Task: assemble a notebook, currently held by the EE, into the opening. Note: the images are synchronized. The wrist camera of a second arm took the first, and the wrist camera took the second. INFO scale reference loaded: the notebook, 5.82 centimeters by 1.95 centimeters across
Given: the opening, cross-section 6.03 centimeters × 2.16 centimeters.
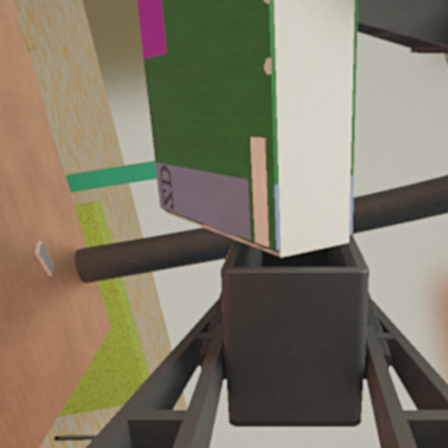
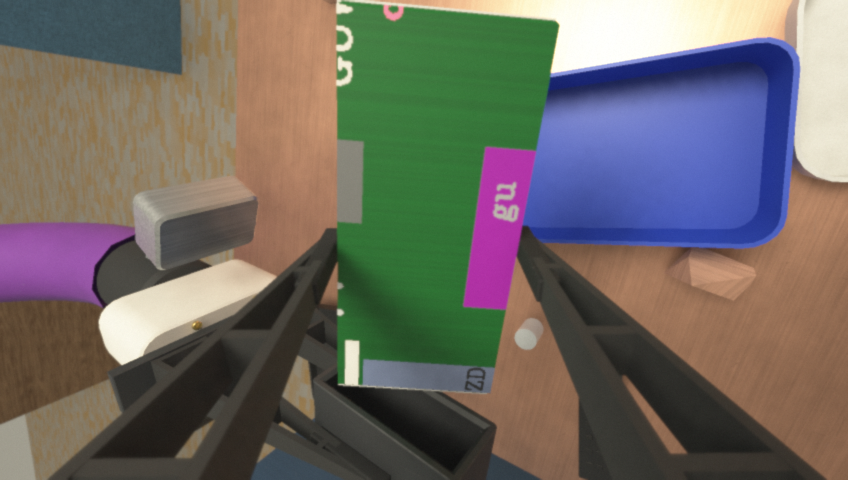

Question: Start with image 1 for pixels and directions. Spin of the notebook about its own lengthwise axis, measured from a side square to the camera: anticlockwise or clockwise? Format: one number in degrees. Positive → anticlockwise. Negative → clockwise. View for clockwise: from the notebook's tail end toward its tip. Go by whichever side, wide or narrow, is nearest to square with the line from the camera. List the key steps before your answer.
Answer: Across its tip, its midline runs from (211, 230) to (272, 220)
Square to the camera, that would run from (207, 226) to (278, 223)
So it's rolled about 30° anticlockwise
Final answer: 30
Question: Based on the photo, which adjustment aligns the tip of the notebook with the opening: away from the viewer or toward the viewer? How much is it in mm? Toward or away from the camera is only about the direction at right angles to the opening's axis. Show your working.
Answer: Image 1: tip at (243, 225), opening at (294, 231)
Image 2: tip at (414, 373), opening at (401, 401)
Let g be the gap along the axis, d the offset away from image 1's camera, and s the offset to the right in image 1
s ≈ -13.0 mm
In image 1 it looks 1.6 mm out along the axis: 0.98 g + 0.22 d + 0.01 s = 1.6
In image 2 it looks 4.7 mm across the axis (right is positive): 0.84 d - 0.54 s = 4.7
Solving: g = 2.4 mm, d = -2.8 mm
Final answer: 2.8 mm away
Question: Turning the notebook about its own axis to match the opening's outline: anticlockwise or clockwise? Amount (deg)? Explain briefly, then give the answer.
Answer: Across its tip, its midline runs from (211, 230) to (272, 220)
Matched to the opening, that would run from (207, 225) to (278, 224)
So it's rolled about 36° anticlockwise
Final answer: 36° clockwise
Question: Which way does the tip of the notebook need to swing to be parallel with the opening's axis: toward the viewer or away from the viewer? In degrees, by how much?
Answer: 0°
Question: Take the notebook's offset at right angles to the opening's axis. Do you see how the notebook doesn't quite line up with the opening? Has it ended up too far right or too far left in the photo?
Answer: It's ended up too far left.
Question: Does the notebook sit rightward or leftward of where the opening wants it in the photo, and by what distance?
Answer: Leftward, 13.0 mm
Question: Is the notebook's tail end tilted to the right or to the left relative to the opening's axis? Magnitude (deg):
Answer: 1° left
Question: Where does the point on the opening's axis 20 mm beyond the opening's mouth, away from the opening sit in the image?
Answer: (294, 150)
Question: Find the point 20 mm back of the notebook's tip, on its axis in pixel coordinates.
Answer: (238, 140)
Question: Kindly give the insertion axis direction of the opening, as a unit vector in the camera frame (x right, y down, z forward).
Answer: [0.00, 0.94, 0.34]
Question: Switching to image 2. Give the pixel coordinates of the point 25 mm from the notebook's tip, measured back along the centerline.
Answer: (419, 322)
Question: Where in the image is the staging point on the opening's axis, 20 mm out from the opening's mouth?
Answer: (404, 359)
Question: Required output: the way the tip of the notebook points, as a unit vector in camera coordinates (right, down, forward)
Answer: [-0.08, 0.92, 0.39]
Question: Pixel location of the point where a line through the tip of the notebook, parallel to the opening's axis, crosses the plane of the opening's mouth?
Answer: (414, 378)
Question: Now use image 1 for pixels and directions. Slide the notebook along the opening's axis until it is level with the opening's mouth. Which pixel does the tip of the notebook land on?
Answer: (243, 234)
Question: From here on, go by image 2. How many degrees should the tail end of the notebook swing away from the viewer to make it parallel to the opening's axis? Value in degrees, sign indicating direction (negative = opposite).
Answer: -1
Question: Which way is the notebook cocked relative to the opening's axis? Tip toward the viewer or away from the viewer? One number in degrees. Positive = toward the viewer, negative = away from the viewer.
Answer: 1
